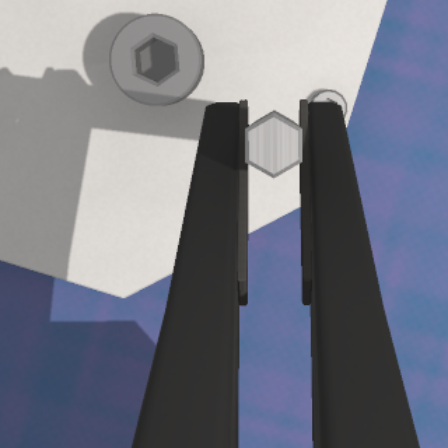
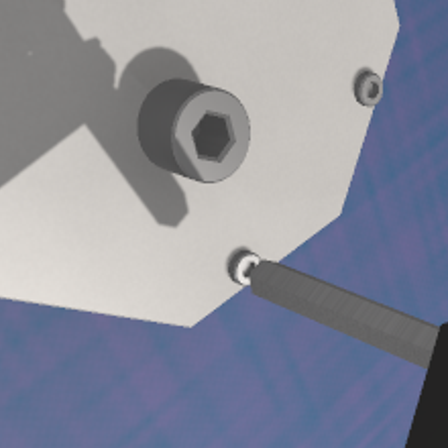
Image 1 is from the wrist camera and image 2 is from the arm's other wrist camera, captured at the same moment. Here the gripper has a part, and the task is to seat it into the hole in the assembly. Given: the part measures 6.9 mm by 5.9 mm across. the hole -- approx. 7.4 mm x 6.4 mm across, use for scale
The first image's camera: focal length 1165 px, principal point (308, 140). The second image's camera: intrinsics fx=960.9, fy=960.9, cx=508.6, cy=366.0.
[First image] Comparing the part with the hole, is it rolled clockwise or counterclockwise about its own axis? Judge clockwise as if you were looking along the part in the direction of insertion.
clockwise
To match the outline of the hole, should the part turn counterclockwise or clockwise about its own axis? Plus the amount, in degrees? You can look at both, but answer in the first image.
5° counterclockwise
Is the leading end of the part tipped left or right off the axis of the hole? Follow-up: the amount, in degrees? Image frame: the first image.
0°
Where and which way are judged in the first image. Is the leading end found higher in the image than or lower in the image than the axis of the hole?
lower
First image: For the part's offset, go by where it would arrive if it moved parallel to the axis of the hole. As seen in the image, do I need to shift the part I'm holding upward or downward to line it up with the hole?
upward
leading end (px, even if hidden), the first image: (274, 131)
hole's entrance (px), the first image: (154, 59)
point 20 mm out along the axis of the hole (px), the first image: (140, 54)
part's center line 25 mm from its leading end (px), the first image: (274, 136)
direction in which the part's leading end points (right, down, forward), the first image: [-0.03, -0.03, 1.00]
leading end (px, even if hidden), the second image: (262, 277)
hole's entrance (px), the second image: (214, 136)
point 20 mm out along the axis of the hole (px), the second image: (300, 163)
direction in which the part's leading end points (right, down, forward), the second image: [-0.79, -0.32, 0.52]
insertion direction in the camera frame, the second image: [-0.79, -0.32, 0.52]
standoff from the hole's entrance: 7.0 mm
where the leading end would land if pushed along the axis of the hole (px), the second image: (235, 265)
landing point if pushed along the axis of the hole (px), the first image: (274, 130)
